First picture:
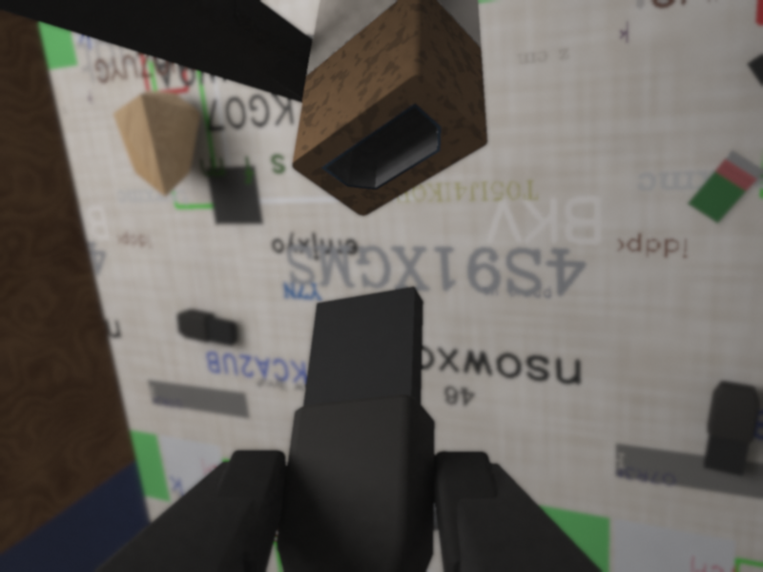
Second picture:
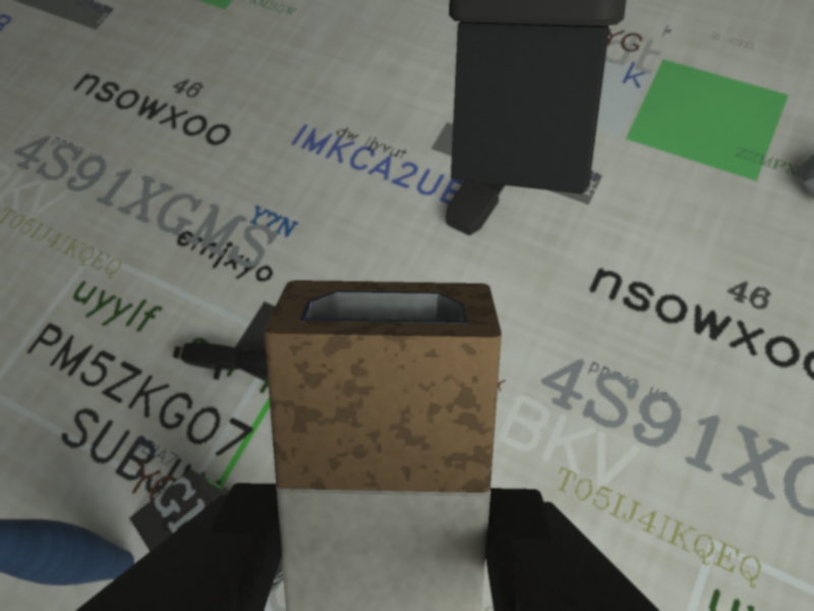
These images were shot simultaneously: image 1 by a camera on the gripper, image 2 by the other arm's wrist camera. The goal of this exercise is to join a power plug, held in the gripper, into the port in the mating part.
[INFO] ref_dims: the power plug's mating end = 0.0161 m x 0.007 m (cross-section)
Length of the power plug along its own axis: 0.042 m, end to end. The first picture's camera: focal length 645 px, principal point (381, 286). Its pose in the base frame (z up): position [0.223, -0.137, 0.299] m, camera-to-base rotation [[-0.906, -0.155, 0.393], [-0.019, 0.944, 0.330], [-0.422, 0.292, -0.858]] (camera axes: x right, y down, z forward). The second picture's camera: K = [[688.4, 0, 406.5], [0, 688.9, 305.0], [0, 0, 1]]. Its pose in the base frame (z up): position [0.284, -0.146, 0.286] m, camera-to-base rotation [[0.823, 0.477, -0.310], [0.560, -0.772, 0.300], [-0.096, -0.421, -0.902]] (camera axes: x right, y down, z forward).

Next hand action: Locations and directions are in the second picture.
Twist the power plug 22° counterclockwise, as seen from its back end. Move the power plug 15 mm left and 16 mm closer to the camera. Then guide it straight in.
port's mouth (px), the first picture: (386, 154)
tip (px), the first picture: (373, 305)
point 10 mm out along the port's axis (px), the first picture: (383, 210)
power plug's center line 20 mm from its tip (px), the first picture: (363, 428)
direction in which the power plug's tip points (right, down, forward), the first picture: [0.06, -0.83, 0.56]
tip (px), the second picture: (521, 180)
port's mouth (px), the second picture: (385, 306)
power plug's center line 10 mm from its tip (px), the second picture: (529, 96)
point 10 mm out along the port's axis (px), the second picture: (385, 217)
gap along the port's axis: 11 mm
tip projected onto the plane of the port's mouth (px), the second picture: (515, 263)
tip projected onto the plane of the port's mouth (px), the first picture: (376, 250)
